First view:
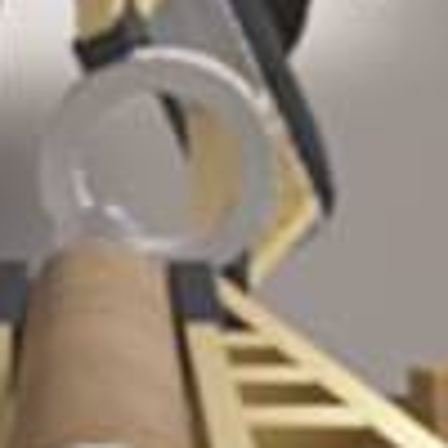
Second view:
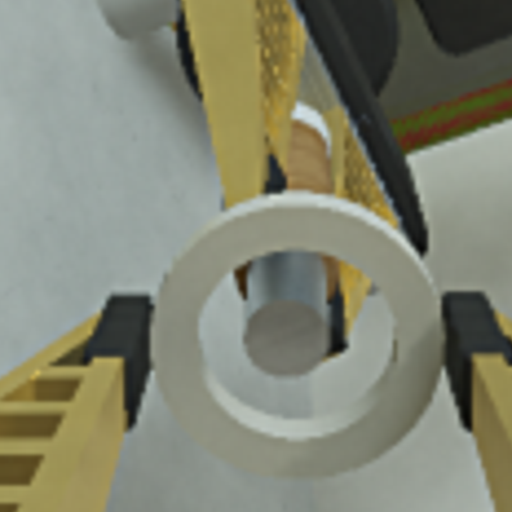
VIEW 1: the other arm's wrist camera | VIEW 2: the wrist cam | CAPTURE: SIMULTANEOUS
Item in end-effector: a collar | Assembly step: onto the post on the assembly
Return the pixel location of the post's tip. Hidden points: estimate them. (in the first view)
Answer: (97, 247)
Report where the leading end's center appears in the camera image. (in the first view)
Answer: (158, 172)
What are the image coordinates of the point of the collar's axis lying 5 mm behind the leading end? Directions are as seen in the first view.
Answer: (158, 163)
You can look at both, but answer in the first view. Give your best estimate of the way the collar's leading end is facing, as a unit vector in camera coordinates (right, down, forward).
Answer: [-0.07, 0.22, -0.97]
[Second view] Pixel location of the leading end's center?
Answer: (296, 329)
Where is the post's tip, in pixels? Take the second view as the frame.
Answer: (286, 339)
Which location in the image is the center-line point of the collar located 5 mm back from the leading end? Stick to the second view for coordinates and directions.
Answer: (296, 345)
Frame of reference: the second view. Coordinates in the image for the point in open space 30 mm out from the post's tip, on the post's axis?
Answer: (285, 455)
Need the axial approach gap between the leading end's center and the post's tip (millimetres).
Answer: 18.6 mm
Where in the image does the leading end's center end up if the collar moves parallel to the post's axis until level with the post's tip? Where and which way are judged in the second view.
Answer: (296, 268)
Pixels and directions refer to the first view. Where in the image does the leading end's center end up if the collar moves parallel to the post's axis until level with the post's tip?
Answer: (165, 206)
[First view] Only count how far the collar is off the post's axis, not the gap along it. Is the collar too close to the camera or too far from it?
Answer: Too close
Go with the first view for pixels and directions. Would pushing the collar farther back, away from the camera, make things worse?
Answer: No
